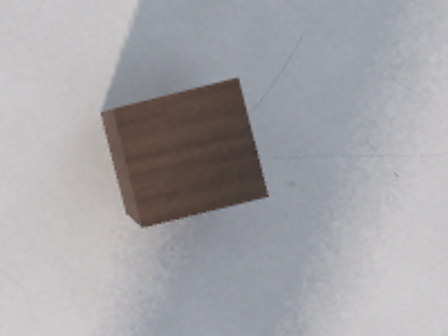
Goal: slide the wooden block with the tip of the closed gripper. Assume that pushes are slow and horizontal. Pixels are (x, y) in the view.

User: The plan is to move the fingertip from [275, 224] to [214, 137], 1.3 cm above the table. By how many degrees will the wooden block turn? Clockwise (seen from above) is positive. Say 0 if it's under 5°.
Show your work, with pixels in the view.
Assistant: In the view, it goes mostly up.
The center of mass is at [177, 151]. Projected to the push's height, it's at [172, 150].
The push's line passes right of the center of mass.
Pushing up, right of the center of mass, turns it counterclockwise.
Answer: -32
